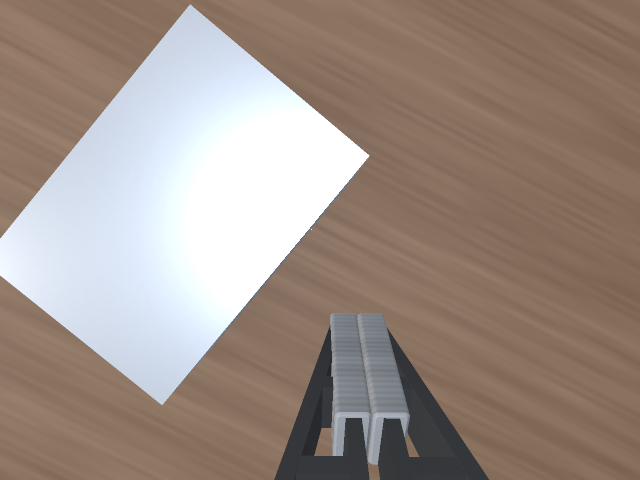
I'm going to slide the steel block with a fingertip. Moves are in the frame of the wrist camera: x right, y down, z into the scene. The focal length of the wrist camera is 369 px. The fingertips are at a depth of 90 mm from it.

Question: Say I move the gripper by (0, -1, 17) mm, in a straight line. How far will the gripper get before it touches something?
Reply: All the way

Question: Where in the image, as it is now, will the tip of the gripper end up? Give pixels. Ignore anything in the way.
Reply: (349, 317)

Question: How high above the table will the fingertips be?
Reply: 20 mm
